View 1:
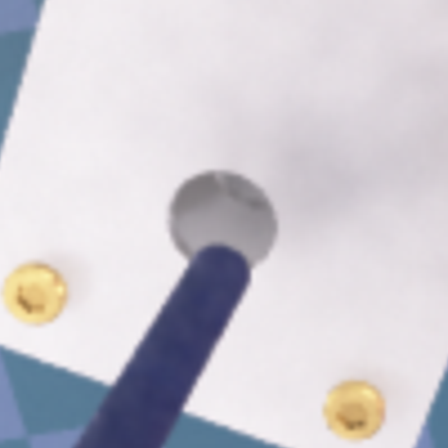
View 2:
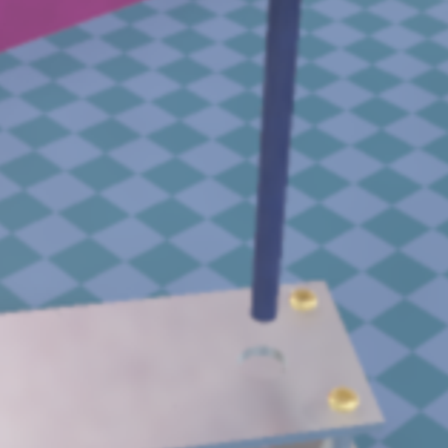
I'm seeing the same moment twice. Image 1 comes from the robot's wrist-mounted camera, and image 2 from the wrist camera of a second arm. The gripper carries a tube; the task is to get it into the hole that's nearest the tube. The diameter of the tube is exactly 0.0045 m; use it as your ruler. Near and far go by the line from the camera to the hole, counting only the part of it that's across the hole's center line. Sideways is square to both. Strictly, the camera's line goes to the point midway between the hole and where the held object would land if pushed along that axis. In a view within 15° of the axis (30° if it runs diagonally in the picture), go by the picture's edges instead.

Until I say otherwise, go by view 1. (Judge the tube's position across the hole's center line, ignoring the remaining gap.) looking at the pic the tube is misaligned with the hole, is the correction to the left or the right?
to the left

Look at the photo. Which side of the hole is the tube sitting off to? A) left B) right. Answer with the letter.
B
